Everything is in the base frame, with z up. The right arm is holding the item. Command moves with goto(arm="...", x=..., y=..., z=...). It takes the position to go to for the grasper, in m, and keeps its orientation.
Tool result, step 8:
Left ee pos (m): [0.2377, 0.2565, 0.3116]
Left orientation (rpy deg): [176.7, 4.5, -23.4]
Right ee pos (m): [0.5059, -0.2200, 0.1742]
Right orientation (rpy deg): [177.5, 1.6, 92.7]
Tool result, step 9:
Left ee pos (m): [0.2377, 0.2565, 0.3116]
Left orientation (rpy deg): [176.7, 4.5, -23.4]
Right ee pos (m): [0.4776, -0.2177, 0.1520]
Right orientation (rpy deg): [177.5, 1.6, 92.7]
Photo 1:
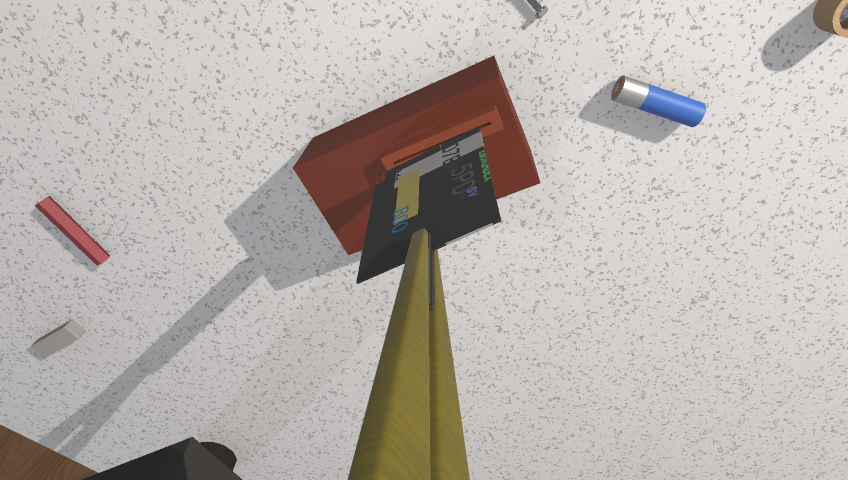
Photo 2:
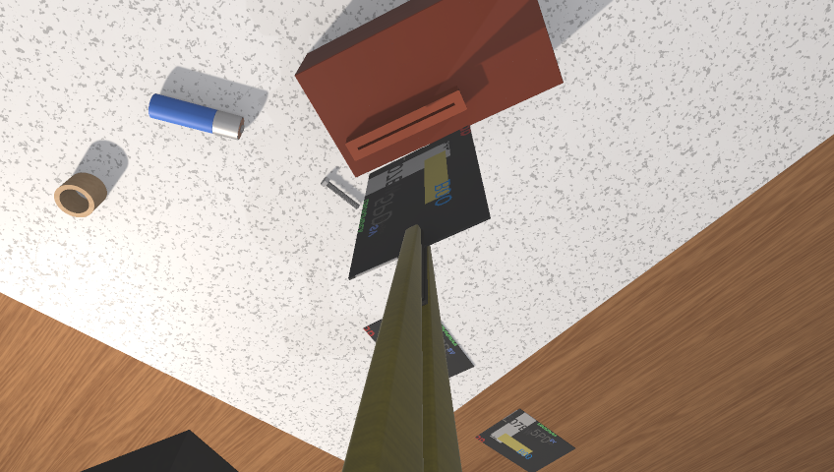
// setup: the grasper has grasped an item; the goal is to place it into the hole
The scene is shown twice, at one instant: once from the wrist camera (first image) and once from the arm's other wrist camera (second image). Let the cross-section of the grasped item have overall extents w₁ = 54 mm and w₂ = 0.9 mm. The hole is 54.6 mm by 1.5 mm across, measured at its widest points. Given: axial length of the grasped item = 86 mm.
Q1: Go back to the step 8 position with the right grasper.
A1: goto(arm="right", x=0.5059, y=-0.2200, z=0.1742)
